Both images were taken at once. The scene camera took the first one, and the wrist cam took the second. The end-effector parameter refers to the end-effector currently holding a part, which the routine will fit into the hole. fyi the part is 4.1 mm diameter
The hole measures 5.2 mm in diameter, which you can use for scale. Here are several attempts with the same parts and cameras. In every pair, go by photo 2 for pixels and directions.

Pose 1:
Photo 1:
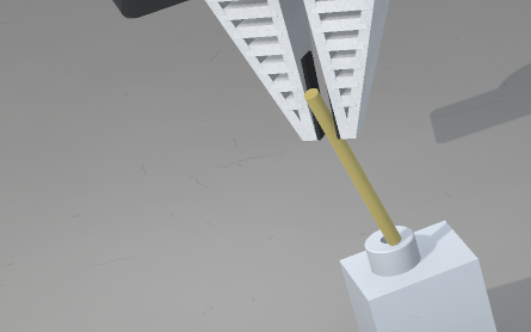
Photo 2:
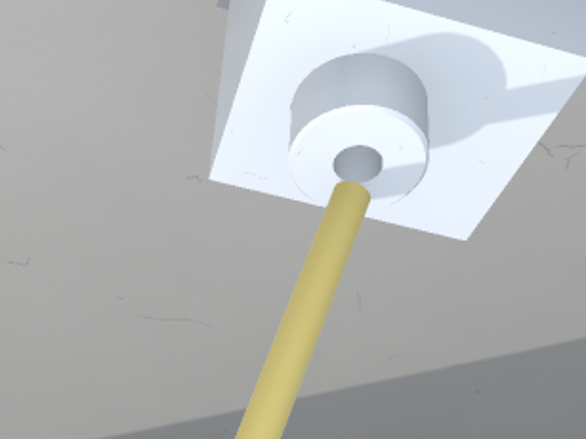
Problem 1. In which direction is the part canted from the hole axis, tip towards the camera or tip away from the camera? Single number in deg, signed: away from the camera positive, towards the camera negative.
-6
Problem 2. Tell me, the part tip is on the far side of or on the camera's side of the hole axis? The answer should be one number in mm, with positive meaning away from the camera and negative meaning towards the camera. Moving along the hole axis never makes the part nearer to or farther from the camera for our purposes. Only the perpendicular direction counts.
3
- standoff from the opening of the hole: 1 mm

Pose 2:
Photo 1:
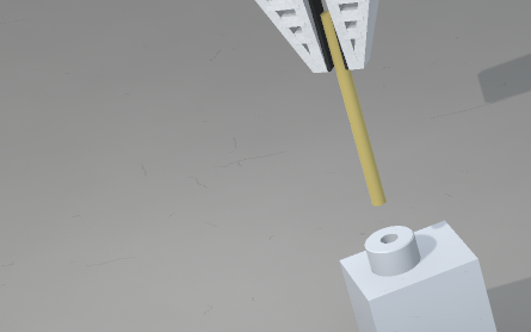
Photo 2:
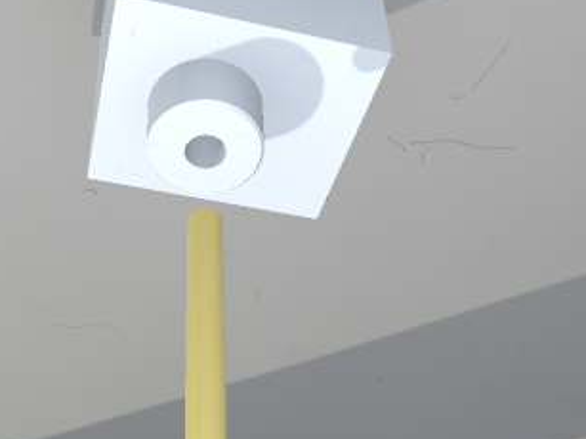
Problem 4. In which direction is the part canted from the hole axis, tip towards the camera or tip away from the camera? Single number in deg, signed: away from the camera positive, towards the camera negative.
0
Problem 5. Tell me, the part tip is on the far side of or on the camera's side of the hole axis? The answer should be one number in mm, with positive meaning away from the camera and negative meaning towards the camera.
0
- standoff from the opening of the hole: 12 mm
